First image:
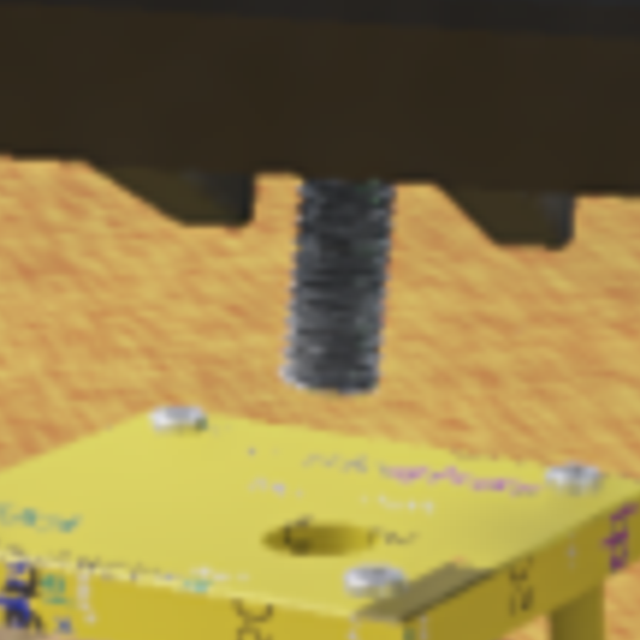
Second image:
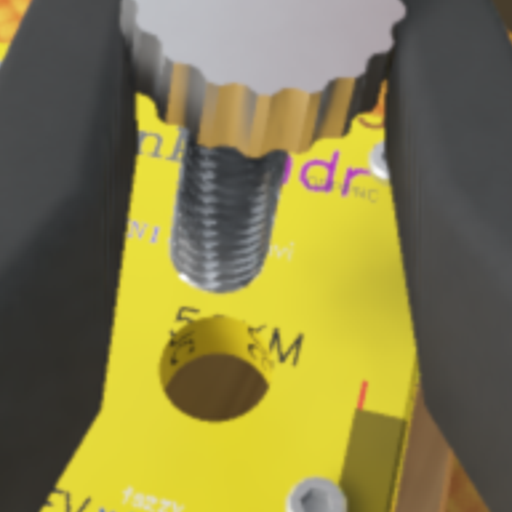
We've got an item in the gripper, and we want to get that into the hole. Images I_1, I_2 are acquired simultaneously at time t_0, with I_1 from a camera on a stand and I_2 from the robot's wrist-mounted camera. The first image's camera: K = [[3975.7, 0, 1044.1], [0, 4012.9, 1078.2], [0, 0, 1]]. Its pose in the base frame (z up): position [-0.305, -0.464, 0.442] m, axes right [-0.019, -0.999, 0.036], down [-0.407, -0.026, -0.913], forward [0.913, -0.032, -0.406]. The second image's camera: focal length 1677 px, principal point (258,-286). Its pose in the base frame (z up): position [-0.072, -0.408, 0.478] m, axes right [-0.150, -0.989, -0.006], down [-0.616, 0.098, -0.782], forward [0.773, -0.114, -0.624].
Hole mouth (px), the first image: (320,539)
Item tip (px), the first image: (330,383)
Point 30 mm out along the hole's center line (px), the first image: (306,156)
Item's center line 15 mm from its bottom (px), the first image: (346,194)
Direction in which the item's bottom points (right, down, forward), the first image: [-0.16, 0.90, 0.41]
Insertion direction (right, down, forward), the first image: [-0.04, 0.91, 0.41]
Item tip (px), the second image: (217,252)
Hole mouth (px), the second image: (216,367)
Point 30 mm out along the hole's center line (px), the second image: (206,140)
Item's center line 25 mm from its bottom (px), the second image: (254,46)
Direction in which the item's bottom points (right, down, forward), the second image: [-0.12, 0.78, 0.62]
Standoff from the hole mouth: 11.8 mm
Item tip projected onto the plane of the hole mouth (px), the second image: (220,334)
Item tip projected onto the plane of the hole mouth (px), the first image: (335,529)
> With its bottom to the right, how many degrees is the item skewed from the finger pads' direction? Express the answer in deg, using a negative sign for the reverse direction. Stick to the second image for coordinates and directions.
-7.1
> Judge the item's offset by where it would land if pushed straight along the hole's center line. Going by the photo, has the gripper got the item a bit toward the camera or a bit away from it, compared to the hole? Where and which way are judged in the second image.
A bit away from the camera, 3.0 mm.
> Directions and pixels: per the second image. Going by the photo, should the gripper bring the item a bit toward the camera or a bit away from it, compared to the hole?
A bit toward the camera, 3.0 mm.
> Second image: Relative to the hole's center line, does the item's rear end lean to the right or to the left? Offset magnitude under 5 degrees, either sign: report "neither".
Right
